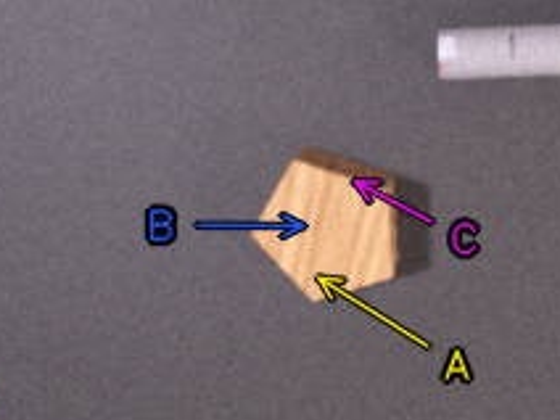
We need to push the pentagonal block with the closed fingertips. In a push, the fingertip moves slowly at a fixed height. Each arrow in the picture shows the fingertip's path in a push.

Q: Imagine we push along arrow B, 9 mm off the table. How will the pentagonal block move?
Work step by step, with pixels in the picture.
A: The push goes from (197, 225) to (303, 225).
In the picture, it goes mostly right.
The center of mass is at (332, 225).
The push's line passes through the center of mass.
Pushing right, through the center of mass, slides it with almost no turn.
Answer: It slides along with almost no turn.
